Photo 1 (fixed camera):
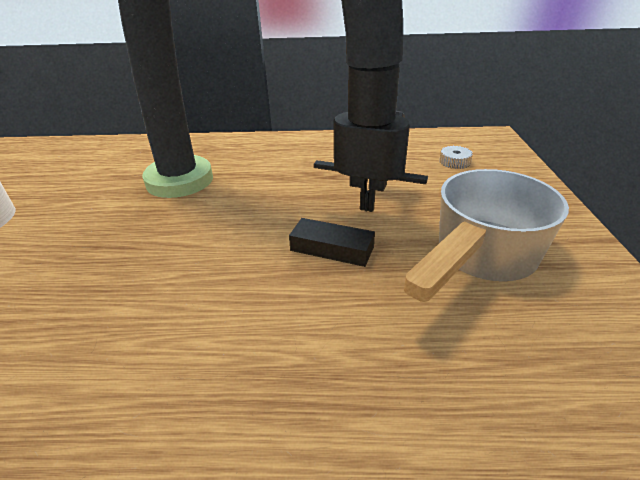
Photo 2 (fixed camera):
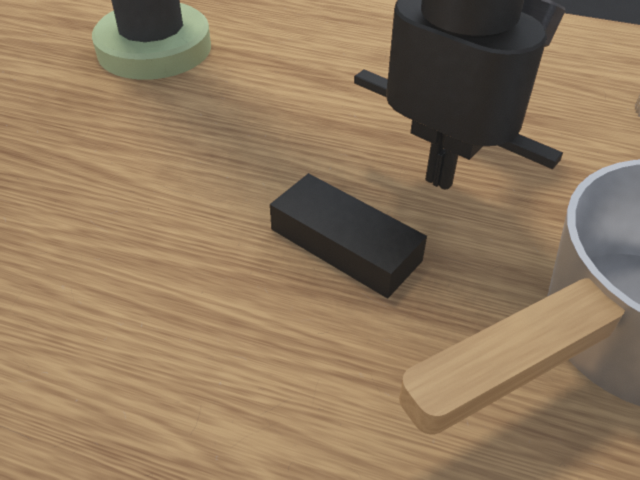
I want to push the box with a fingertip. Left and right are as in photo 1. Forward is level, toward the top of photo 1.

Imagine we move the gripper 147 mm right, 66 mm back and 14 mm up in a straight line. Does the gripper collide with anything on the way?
Yes
